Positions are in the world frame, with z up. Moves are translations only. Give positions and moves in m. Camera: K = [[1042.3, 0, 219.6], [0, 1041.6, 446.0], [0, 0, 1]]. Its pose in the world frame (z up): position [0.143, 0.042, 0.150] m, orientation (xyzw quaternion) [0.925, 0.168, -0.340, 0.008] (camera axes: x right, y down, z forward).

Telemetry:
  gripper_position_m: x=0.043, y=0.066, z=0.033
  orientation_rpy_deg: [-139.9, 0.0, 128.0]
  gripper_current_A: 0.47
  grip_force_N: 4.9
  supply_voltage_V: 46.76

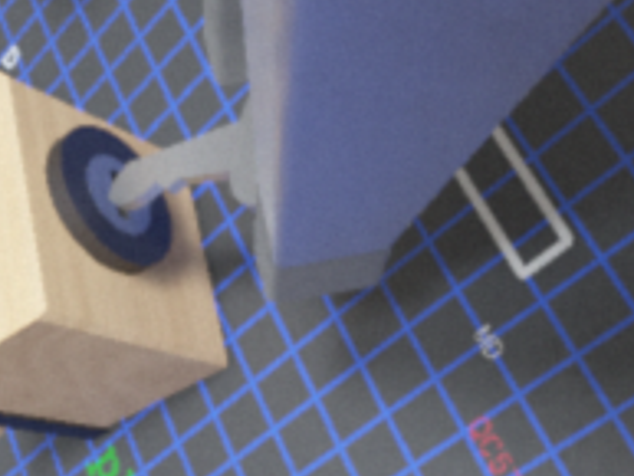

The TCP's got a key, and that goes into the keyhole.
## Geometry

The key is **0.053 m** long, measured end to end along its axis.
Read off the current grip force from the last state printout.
4.9 N
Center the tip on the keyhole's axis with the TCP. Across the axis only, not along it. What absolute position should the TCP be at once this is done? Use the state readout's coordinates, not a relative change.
x=0.041, y=0.069, z=0.028
